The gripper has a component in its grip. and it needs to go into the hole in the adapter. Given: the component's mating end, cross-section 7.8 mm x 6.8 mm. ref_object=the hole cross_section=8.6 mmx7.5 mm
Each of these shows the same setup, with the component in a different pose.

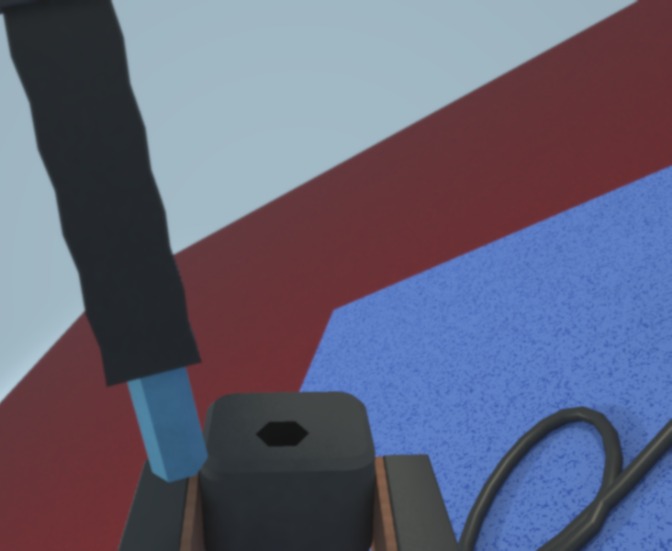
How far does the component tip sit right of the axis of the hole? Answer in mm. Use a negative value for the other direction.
-15.2
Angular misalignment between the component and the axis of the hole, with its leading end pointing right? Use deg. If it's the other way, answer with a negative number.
+9.4
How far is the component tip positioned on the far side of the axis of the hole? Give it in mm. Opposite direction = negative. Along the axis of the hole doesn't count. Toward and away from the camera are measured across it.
-12.2
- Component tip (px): (180, 466)
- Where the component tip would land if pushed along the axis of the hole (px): (182, 486)
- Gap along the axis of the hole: 3.3 mm

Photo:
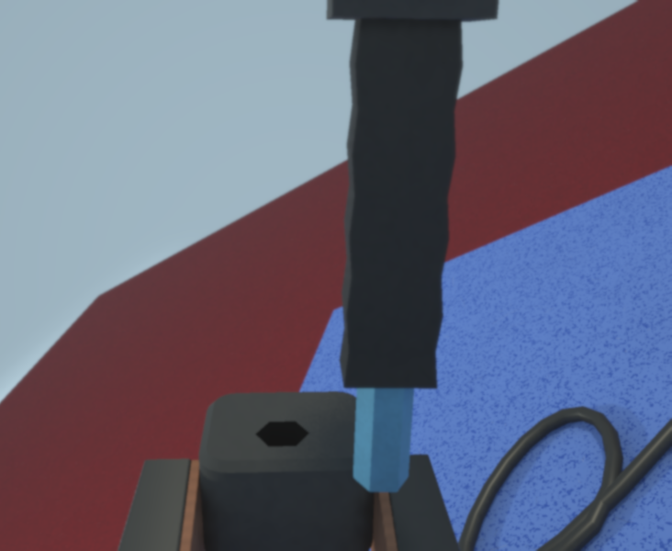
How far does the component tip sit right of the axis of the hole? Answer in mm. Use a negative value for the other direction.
+14.8
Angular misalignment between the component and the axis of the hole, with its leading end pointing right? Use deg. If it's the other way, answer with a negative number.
-1.1
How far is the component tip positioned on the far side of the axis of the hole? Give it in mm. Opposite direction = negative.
-12.0
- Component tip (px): (380, 478)
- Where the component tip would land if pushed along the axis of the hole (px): (380, 480)
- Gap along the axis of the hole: 0.3 mm

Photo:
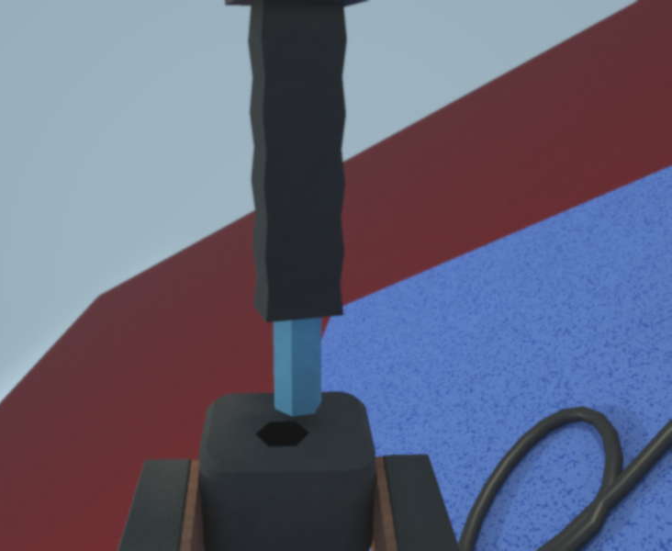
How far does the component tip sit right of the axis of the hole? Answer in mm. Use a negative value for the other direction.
+2.6
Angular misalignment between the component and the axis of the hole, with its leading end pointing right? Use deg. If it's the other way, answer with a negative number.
-0.2
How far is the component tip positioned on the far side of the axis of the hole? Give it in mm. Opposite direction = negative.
+3.9
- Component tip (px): (298, 406)
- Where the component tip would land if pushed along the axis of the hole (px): (298, 420)
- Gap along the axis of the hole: 2.6 mm

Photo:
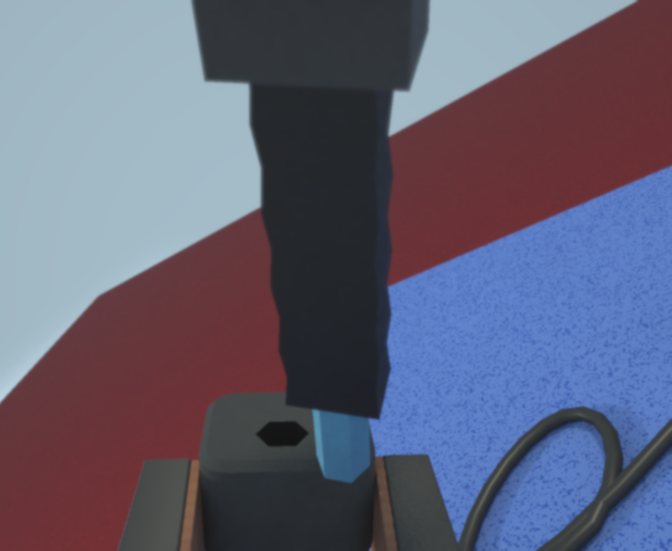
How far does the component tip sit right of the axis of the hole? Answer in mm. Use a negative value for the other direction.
+9.2
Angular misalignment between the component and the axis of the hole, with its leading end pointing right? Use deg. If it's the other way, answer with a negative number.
+3.4
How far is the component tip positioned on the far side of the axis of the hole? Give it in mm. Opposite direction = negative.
-9.9
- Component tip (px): (343, 461)
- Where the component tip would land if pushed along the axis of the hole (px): (343, 469)
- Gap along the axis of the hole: 1.4 mm

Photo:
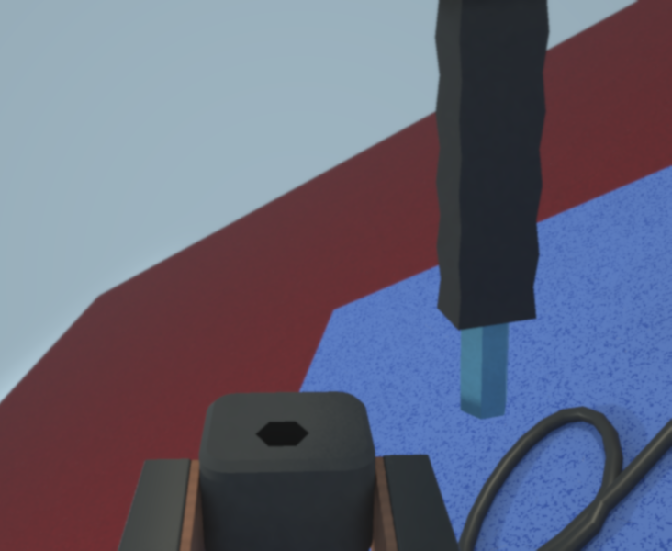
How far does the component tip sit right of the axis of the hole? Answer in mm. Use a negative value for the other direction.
+31.6
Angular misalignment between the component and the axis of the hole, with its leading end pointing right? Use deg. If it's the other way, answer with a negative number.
+3.6
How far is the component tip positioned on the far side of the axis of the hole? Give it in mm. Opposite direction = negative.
+6.0
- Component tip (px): (483, 407)
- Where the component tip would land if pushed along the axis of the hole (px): (482, 425)
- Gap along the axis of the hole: 3.4 mm

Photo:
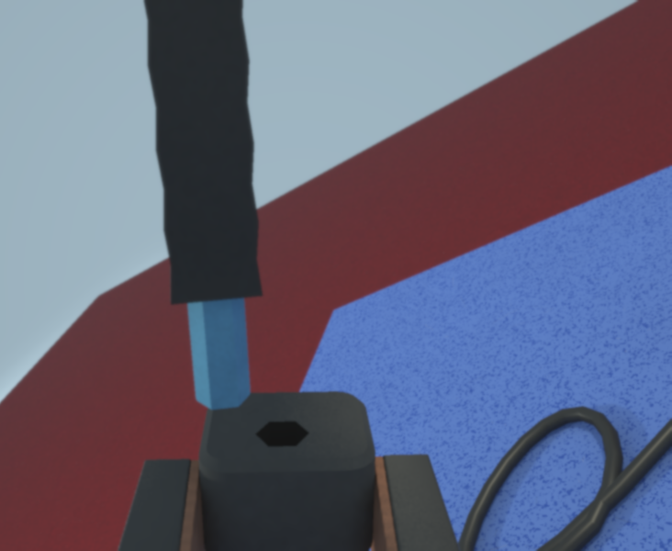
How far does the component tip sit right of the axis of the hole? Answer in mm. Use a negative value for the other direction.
-8.7
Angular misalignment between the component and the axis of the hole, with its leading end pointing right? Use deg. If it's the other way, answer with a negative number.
+1.7
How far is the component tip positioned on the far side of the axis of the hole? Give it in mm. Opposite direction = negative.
-6.8
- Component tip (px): (223, 398)
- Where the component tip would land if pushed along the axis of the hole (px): (226, 460)
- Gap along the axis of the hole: 10.5 mm
